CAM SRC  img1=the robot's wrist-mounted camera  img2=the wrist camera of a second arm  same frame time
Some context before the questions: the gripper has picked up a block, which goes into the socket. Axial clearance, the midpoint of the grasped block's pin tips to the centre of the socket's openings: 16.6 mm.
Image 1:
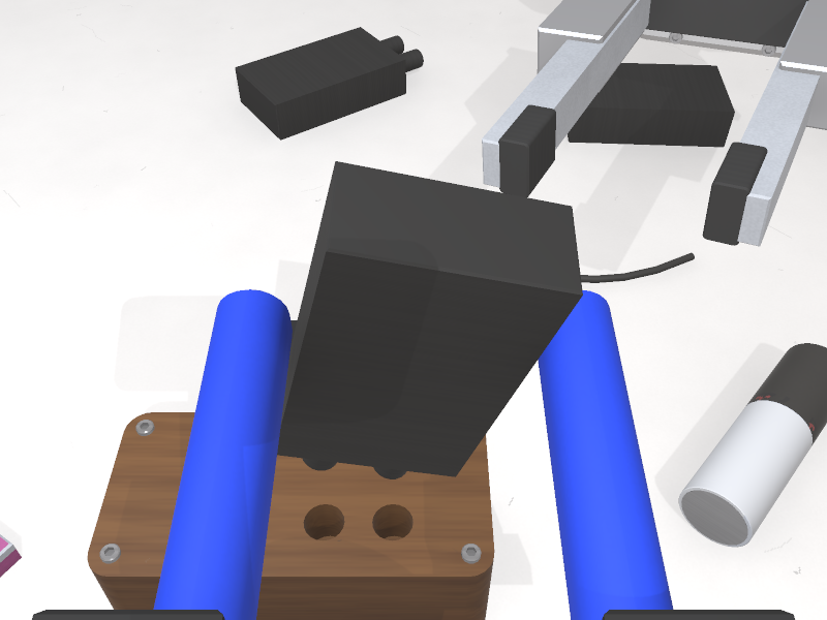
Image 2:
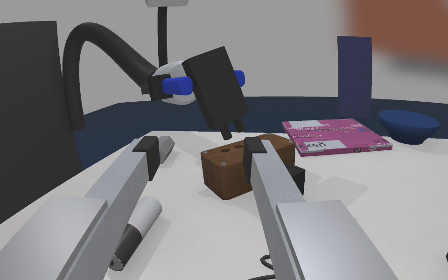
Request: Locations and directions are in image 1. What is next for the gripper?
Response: Swing the block's top 13° left and 11° away from the camera, pivoting on its tip. Move the block 0.1 cm left and 0.7 cm towards the camera. Then slide it straight in.
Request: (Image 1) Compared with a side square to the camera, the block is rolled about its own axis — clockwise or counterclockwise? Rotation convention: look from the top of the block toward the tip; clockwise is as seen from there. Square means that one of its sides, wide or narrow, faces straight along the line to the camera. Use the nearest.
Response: Counterclockwise
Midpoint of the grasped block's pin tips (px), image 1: (355, 458)
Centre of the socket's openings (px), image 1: (358, 522)
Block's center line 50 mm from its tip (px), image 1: (406, 343)
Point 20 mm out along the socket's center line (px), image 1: (354, 475)
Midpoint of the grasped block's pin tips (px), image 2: (234, 134)
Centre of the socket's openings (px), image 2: (232, 148)
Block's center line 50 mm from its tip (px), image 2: (216, 87)
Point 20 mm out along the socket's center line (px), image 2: (230, 129)
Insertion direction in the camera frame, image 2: [0.08, 0.94, 0.33]
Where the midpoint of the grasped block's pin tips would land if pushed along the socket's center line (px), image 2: (236, 150)
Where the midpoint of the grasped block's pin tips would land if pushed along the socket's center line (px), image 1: (358, 497)
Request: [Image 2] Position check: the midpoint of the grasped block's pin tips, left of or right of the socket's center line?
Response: Right
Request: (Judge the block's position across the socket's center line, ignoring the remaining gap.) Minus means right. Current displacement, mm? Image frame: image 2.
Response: -4 mm
